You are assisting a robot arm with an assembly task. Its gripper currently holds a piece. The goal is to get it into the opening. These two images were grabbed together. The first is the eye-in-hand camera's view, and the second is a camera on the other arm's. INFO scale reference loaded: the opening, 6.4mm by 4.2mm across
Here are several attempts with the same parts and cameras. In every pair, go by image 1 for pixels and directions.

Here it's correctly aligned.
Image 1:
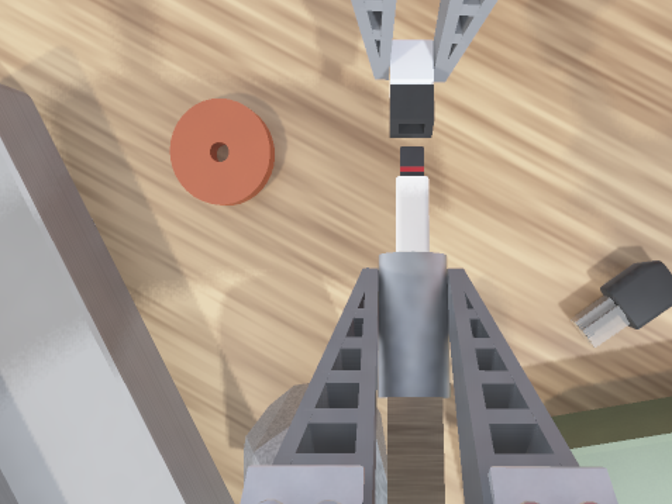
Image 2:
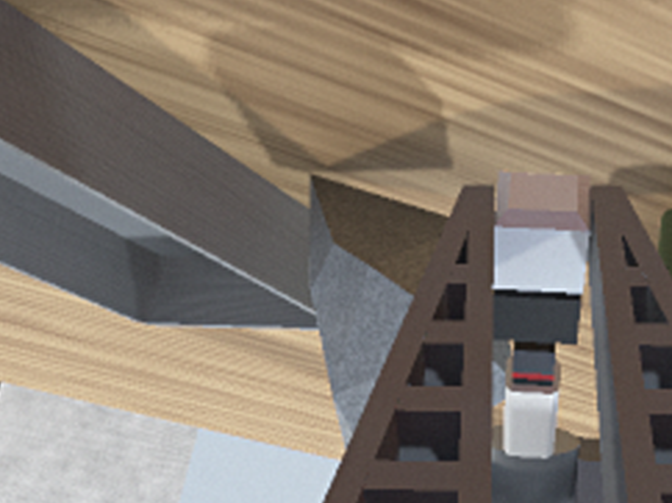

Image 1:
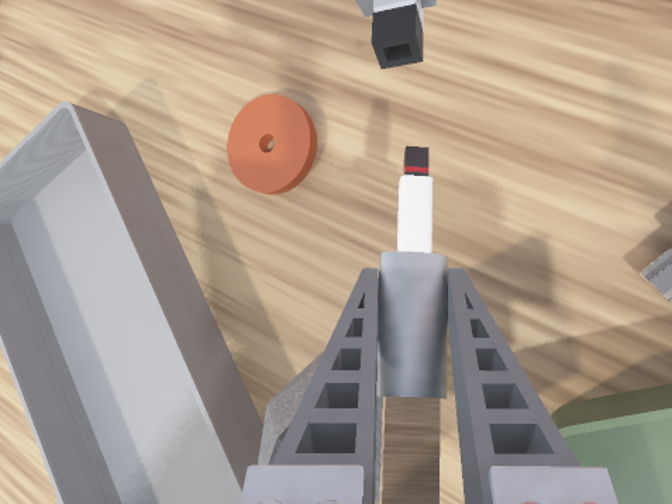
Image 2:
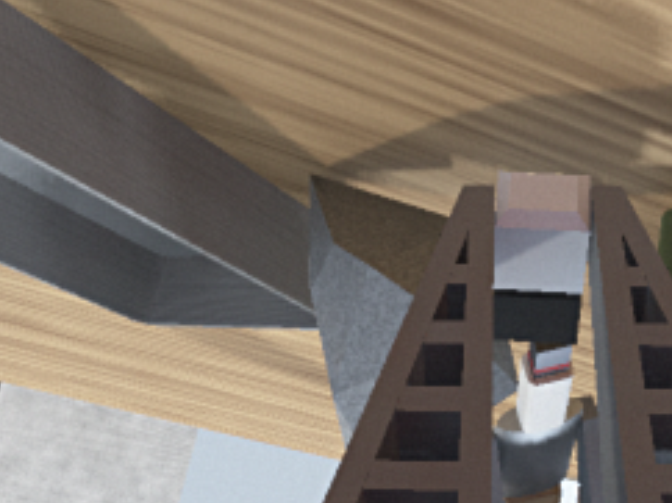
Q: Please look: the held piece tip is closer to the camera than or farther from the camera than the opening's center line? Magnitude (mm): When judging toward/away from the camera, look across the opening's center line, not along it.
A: Farther, 9.8 mm

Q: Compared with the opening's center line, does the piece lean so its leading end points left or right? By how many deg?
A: 0 degrees

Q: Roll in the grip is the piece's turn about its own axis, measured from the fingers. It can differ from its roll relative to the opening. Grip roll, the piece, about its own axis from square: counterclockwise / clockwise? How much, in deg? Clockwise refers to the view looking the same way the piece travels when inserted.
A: Clockwise, 4 degrees

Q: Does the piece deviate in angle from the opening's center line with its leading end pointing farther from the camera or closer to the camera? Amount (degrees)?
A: Closer, 6 degrees

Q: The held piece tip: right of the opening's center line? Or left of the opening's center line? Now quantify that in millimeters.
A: Right, 5.1 mm

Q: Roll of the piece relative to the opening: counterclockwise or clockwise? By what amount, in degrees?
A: Clockwise, 19 degrees

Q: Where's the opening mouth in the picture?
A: (397,52)

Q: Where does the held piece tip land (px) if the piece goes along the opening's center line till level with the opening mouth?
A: (417,81)

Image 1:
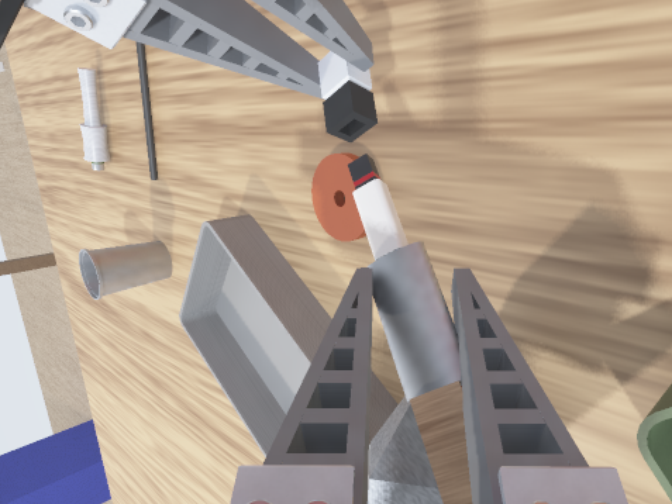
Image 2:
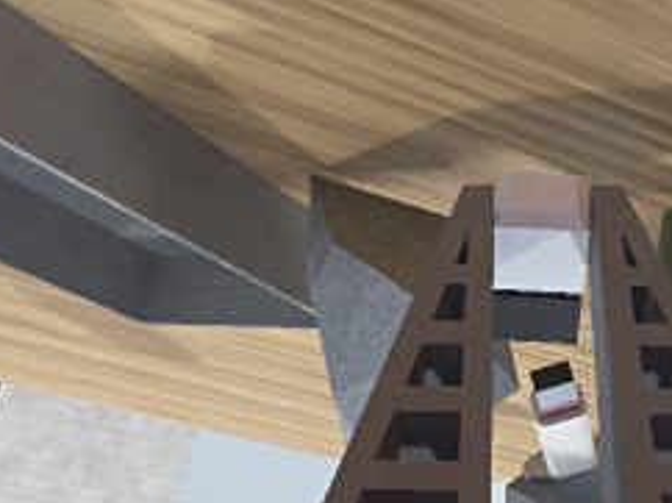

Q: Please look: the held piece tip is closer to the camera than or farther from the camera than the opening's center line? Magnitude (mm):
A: Closer, 3.0 mm

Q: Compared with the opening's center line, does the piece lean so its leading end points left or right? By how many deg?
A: Left, 9 degrees

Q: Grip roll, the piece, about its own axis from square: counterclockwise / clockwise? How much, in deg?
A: Counterclockwise, 27 degrees

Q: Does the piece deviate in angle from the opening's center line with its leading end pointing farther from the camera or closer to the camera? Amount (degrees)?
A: Farther, 3 degrees

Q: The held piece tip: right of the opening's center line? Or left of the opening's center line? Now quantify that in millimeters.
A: Right, 0.8 mm

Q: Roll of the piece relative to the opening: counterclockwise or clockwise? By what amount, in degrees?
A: Clockwise, 18 degrees

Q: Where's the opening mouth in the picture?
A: (352,127)

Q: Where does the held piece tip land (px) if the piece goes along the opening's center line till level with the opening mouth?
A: (354,120)

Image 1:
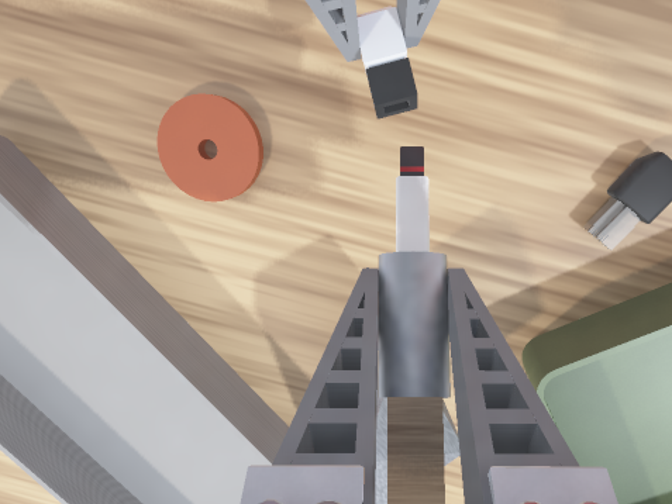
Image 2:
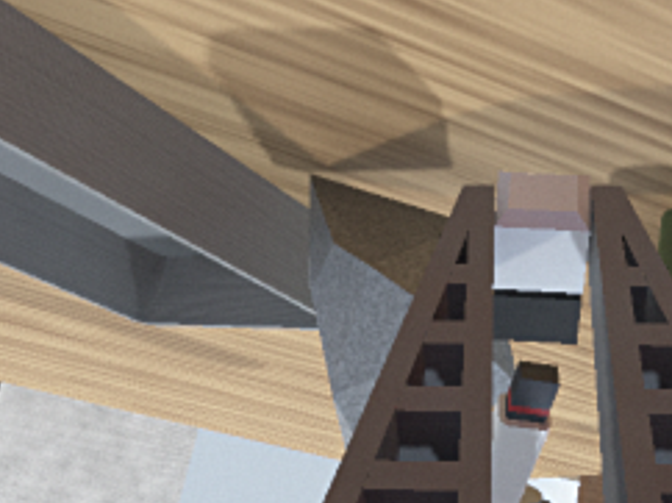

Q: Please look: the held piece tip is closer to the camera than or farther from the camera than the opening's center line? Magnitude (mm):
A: Closer, 1.1 mm

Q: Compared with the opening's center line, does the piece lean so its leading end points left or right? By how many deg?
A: Right, 12 degrees

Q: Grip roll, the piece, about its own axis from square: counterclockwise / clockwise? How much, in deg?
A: 0 degrees

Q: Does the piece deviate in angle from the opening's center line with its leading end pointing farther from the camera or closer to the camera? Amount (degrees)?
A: Farther, 13 degrees

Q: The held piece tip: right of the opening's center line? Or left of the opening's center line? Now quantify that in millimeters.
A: Right, 1.0 mm

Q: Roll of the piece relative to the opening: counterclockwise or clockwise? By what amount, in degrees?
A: Clockwise, 5 degrees

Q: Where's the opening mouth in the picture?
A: (396,107)

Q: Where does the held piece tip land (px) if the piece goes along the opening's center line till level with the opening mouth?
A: (400,104)

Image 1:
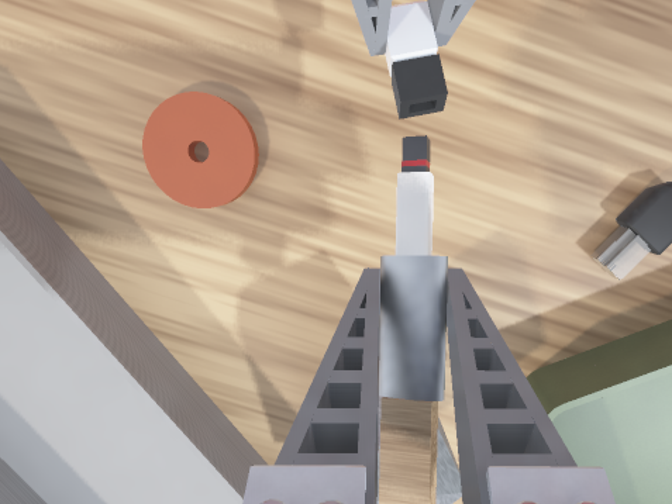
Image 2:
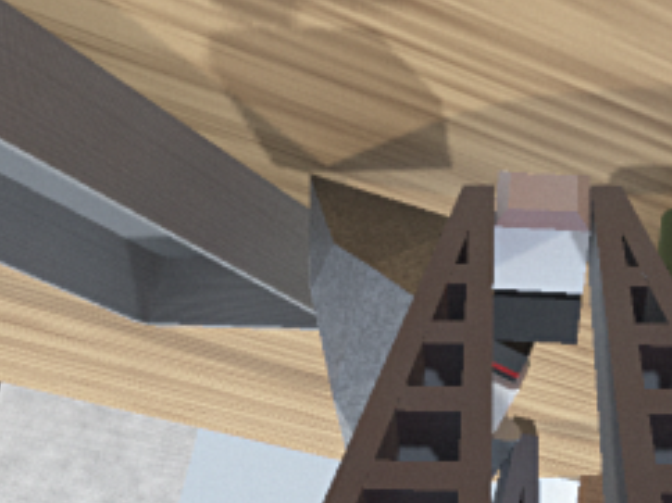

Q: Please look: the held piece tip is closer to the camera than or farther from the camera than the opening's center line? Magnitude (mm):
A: Farther, 0.4 mm

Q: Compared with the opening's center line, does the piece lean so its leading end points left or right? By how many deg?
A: Right, 14 degrees

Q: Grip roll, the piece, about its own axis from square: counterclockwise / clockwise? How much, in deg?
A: Counterclockwise, 17 degrees

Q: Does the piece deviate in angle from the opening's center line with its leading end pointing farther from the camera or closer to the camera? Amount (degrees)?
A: Closer, 4 degrees

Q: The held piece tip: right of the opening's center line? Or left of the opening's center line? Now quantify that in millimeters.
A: Left, 2.9 mm

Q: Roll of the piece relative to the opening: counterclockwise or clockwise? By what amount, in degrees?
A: Counterclockwise, 18 degrees

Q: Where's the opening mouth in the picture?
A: (422,106)

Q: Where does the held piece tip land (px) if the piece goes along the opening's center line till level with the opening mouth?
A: (410,110)

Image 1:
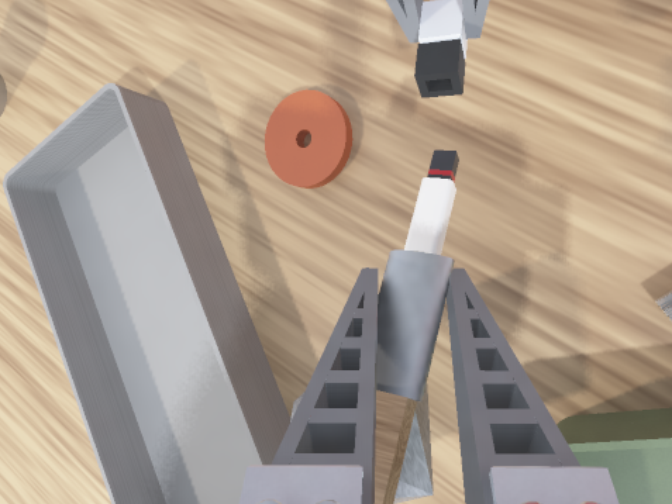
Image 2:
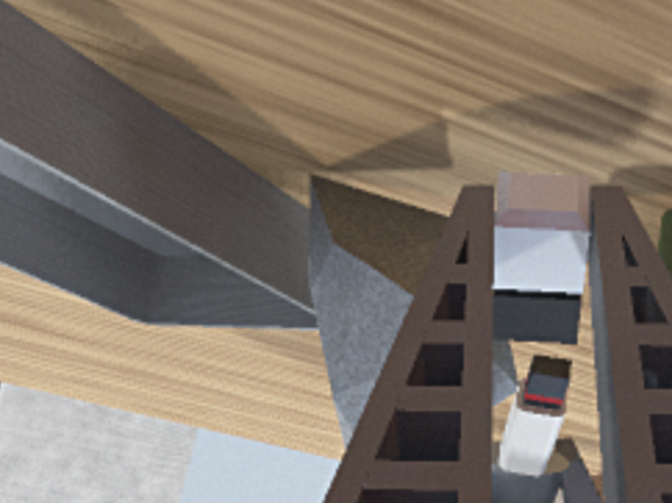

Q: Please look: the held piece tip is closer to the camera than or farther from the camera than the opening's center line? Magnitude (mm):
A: Farther, 2.8 mm

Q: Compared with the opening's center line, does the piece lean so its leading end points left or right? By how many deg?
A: Right, 8 degrees

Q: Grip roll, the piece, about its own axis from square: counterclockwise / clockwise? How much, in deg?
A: Counterclockwise, 18 degrees

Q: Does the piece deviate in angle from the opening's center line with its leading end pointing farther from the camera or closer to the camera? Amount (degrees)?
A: 0 degrees

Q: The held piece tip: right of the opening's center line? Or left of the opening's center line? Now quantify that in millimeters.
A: Right, 3.5 mm

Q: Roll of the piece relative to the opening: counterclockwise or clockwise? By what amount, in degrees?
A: Counterclockwise, 2 degrees

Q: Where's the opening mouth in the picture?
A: (439,85)

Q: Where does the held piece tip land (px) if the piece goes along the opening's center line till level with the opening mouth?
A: (452,93)
